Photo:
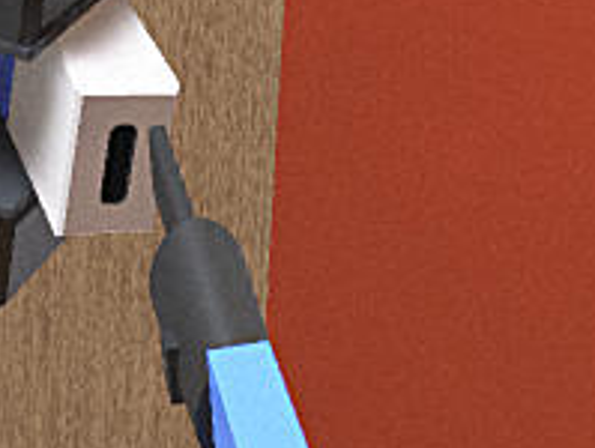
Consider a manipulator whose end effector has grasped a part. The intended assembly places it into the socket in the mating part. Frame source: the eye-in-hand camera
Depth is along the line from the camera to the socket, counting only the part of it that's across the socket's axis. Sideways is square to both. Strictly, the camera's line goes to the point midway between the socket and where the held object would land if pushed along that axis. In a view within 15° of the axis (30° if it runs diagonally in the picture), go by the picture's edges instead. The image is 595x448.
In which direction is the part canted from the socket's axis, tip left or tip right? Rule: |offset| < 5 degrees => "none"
right

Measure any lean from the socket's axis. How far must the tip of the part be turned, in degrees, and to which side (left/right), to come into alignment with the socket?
6 degrees, left

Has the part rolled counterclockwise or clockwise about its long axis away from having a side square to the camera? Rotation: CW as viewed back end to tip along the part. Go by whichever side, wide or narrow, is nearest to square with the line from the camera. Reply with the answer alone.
clockwise

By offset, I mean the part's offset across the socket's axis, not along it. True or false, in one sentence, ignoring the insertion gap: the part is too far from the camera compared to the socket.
False, it is not too far from the camera.

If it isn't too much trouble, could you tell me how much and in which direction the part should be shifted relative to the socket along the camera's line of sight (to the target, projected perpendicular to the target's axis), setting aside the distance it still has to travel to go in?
2 mm away from the camera

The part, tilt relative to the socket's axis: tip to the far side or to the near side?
far side

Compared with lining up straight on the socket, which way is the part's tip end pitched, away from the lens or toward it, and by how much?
Away from the lens, 5°

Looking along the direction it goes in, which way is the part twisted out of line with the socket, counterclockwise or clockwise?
It's twisted 13° counterclockwise out of line.

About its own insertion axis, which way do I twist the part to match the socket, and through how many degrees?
Clockwise, through 13 degrees.

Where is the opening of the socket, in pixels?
(118, 164)

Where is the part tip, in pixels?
(159, 160)

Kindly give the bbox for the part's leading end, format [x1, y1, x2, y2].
[147, 123, 171, 197]

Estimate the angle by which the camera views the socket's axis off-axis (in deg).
37 degrees

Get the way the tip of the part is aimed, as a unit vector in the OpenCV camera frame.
[-0.15, -0.54, 0.83]

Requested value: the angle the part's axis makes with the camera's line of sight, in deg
34 degrees

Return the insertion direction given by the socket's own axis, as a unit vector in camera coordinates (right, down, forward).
[-0.28, -0.54, 0.79]

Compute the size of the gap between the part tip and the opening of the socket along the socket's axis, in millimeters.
5 mm

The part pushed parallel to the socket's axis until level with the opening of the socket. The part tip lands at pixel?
(141, 129)
